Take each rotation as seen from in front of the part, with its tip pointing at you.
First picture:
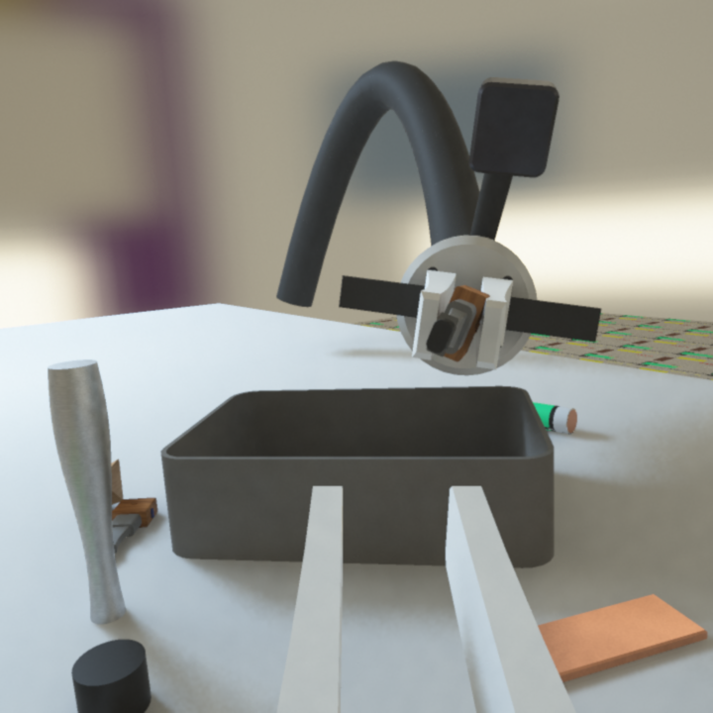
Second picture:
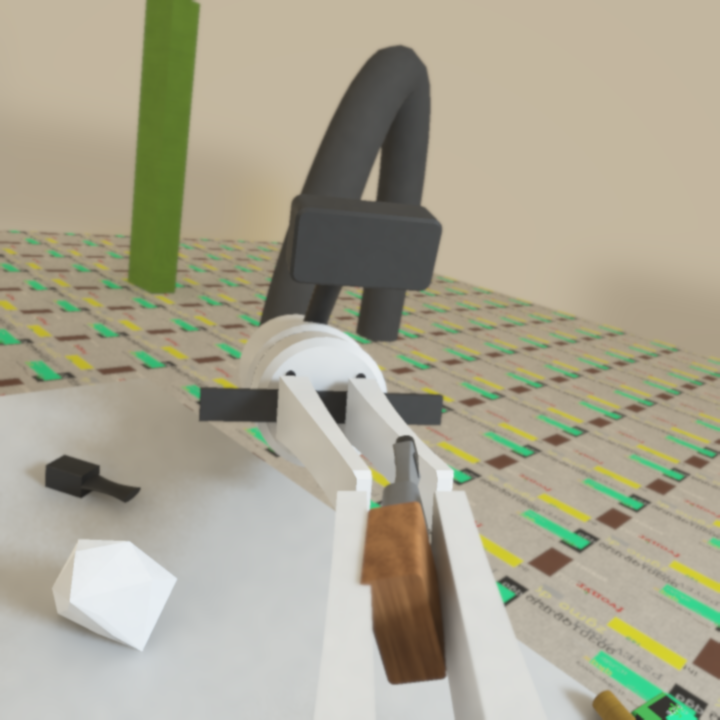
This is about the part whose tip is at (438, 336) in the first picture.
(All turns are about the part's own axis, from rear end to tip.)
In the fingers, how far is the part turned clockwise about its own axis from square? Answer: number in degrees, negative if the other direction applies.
14
